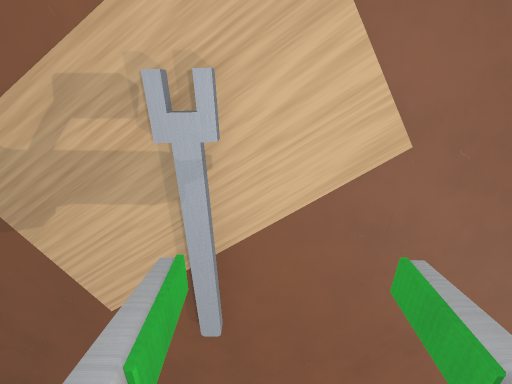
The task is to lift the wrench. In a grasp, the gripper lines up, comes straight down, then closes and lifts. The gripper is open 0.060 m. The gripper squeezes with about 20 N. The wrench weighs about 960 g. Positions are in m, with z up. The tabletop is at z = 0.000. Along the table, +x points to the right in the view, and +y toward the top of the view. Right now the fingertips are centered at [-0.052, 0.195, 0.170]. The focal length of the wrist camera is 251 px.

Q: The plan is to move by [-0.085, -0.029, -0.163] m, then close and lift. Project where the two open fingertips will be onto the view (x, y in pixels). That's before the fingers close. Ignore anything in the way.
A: [144, 176] and [208, 176]

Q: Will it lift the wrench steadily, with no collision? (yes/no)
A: no
